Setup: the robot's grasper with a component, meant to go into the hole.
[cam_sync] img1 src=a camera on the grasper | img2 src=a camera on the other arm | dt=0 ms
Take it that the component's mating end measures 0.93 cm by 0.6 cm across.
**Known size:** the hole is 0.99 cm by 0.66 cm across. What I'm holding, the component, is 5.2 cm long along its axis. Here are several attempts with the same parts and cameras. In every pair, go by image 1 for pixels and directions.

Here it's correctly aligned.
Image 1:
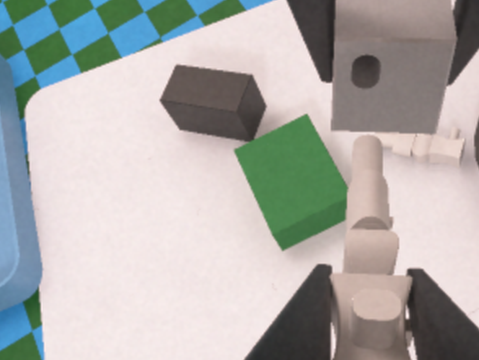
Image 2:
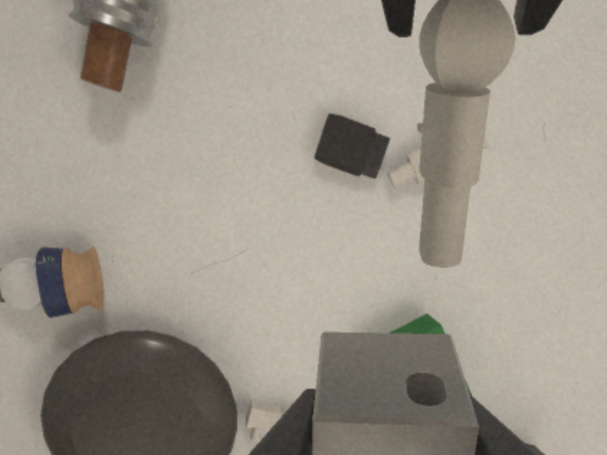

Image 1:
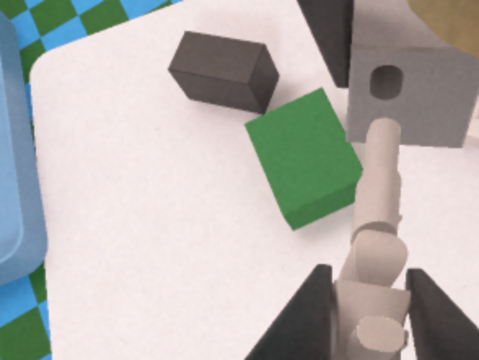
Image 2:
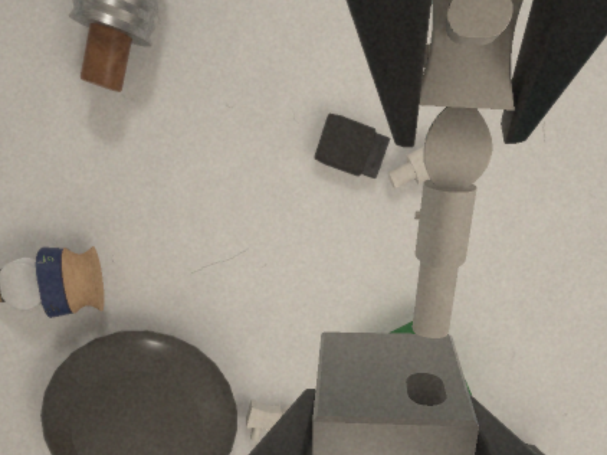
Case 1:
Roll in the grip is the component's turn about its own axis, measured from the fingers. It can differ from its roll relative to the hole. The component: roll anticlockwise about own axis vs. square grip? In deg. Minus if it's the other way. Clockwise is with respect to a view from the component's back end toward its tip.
-7

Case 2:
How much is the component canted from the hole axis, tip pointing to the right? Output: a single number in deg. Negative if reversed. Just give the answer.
+4

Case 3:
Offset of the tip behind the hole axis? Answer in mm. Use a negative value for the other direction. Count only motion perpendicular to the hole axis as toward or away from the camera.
+2.7

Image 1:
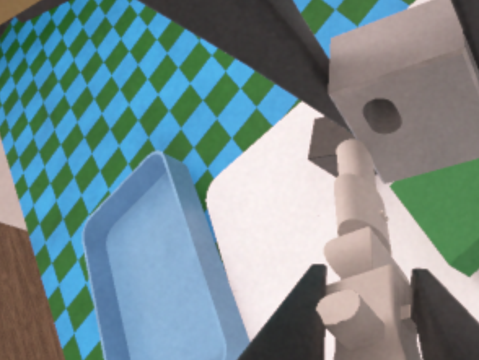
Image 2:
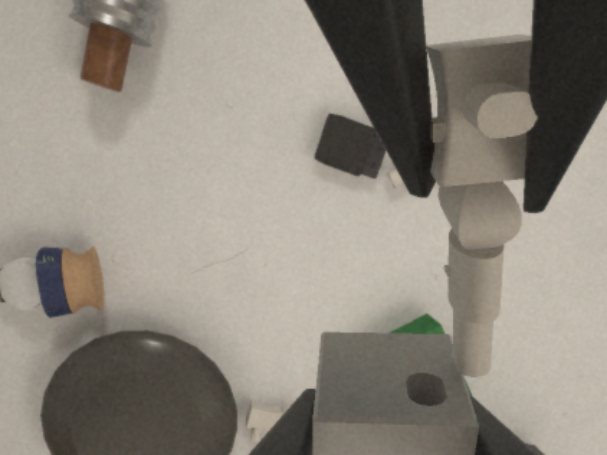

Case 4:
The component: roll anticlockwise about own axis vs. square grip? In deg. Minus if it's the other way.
+28

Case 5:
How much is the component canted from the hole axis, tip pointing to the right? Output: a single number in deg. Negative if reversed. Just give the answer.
-5

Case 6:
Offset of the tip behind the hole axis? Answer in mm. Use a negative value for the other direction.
+9.0

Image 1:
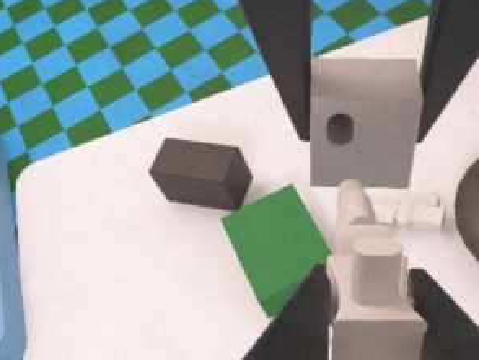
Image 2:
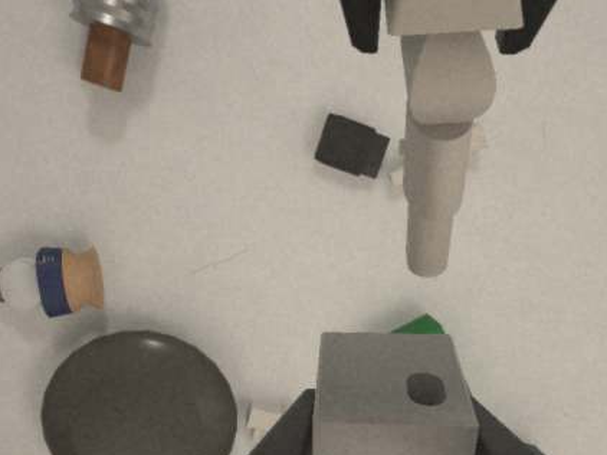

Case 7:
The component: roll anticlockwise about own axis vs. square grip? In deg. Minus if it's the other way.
0

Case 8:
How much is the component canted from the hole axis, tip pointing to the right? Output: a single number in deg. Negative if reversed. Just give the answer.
-3

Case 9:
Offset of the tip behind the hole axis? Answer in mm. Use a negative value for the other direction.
0.0

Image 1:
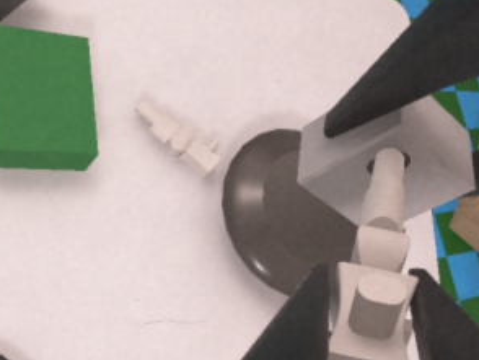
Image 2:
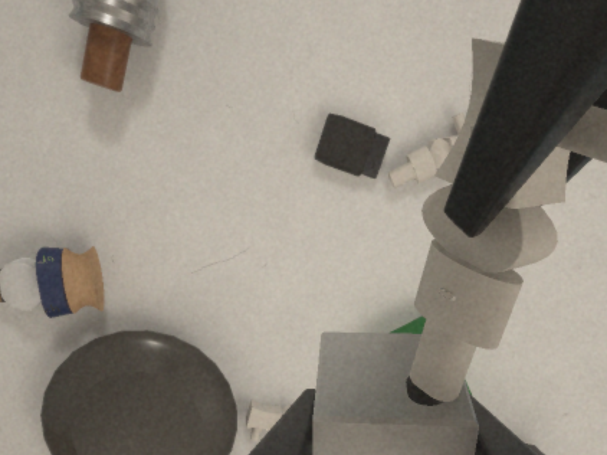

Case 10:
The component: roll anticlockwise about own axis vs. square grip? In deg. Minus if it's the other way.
-6

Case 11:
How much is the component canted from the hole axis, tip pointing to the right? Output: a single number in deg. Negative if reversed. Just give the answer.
+5

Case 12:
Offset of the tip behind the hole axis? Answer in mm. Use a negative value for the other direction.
-1.4

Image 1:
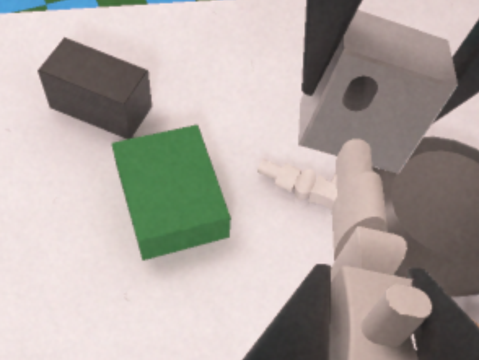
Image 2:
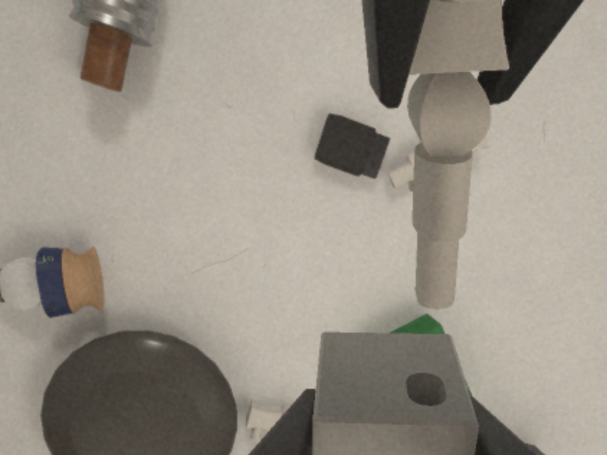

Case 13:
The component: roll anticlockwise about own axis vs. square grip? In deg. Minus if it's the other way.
-19

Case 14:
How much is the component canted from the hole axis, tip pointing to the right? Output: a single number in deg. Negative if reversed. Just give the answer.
-2

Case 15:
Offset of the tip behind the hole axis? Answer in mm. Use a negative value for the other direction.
+3.3
